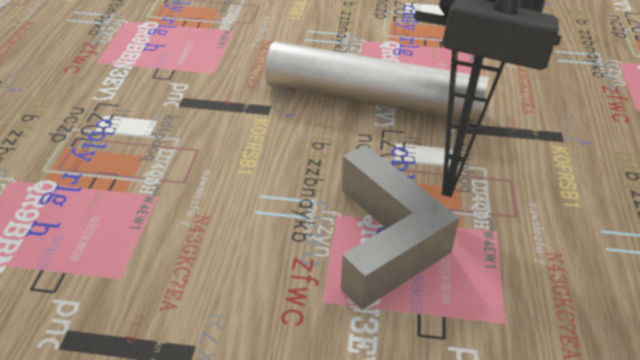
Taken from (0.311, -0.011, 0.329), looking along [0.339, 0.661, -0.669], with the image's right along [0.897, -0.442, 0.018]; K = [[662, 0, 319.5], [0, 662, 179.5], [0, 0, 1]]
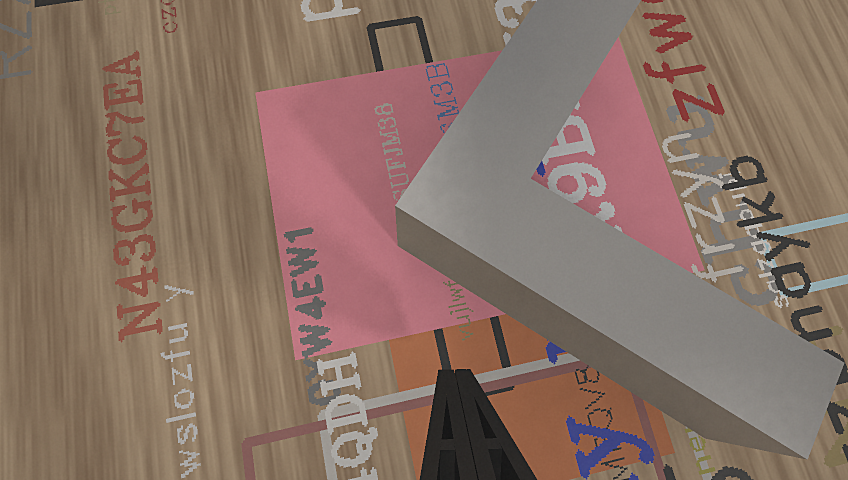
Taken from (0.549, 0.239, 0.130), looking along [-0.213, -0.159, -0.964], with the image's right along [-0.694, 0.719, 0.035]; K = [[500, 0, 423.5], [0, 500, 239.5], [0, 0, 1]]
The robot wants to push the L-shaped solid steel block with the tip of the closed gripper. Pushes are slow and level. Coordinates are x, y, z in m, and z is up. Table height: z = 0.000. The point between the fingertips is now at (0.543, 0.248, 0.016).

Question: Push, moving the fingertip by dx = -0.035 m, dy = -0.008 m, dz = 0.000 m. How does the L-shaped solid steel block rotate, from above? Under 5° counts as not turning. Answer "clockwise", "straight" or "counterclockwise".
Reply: straight

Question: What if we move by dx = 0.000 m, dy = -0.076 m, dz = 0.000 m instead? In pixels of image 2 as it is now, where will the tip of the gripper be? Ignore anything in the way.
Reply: (227, 161)
